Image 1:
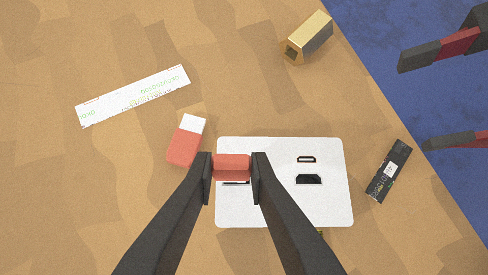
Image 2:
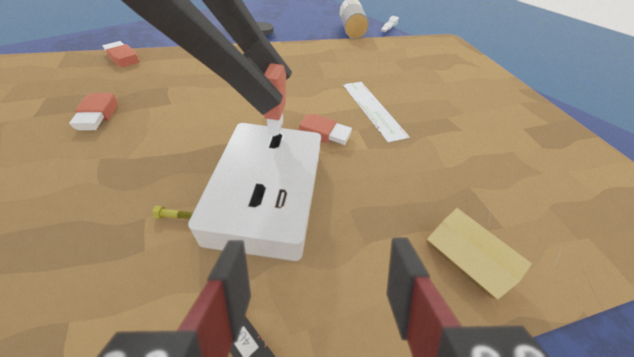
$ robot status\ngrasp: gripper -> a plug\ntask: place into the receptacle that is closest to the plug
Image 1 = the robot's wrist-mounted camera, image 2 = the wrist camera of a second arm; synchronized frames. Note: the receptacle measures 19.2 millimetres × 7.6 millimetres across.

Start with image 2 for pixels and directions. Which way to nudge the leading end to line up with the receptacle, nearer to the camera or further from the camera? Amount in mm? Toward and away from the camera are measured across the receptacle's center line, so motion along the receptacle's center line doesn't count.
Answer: 3.4 mm nearer
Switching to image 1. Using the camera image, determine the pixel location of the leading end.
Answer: x=232, y=177
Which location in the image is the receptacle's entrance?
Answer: x=236, y=178
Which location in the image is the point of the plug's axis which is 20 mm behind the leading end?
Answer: x=231, y=171
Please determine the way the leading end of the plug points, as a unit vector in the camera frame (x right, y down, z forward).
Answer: [-0.03, 0.34, 0.94]
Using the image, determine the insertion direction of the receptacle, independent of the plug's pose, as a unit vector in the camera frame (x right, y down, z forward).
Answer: [-0.04, 0.33, 0.94]
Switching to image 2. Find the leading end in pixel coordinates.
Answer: x=276, y=128
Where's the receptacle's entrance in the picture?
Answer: x=276, y=140
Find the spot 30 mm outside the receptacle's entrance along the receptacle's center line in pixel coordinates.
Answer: x=274, y=105
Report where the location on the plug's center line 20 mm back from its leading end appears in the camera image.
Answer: x=275, y=104
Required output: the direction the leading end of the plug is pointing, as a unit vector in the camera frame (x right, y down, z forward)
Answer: [-0.08, 0.65, 0.76]
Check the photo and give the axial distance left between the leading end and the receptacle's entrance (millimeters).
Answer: 8.9
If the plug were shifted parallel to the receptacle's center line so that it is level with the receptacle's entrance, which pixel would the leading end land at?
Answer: x=276, y=137
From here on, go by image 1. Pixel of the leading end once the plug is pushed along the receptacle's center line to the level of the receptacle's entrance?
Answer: x=231, y=179
